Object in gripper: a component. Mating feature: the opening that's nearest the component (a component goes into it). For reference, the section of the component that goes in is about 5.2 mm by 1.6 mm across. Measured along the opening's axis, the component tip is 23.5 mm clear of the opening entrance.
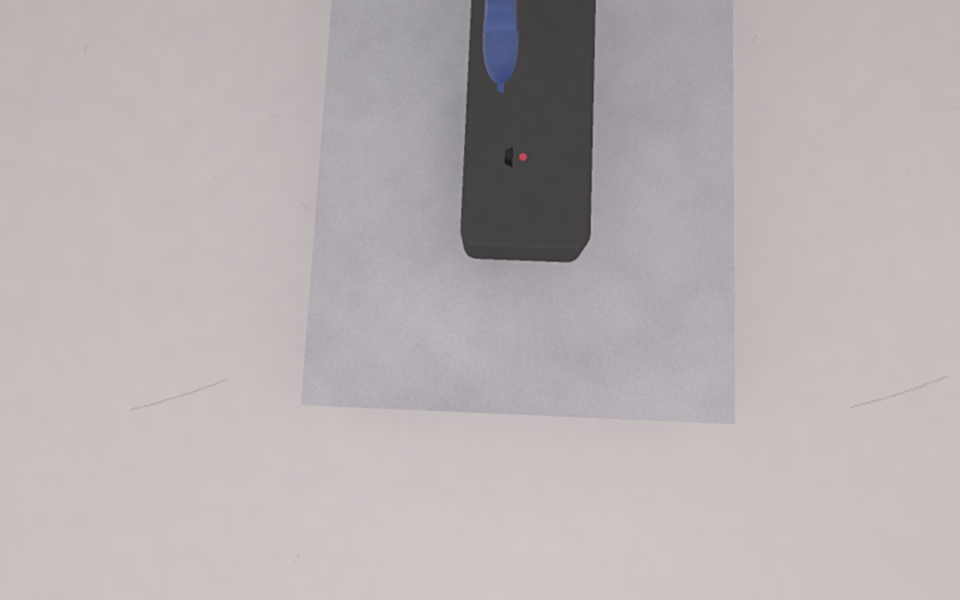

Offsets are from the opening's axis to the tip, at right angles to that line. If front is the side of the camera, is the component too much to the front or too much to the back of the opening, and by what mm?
Too much to the back, 9.6 mm.
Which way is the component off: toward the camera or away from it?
Away from the camera, 9.6 mm.
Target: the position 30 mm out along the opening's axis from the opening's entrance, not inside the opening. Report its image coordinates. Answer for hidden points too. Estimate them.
[511, 112]
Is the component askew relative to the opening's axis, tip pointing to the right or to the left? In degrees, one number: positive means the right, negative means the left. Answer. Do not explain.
1.4
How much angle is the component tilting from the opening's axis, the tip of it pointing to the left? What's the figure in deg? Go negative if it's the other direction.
-1.4
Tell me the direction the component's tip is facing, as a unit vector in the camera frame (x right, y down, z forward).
[0.03, 0.34, 0.94]
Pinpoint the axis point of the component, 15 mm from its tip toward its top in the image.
[500, 40]
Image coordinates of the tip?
[500, 84]
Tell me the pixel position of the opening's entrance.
[508, 156]
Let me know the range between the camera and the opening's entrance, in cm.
18.6 cm
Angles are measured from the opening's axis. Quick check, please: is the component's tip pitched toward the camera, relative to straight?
Yes
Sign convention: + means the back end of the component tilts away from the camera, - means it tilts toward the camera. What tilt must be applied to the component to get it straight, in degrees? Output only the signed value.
-12.8
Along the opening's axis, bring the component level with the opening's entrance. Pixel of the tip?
[499, 122]
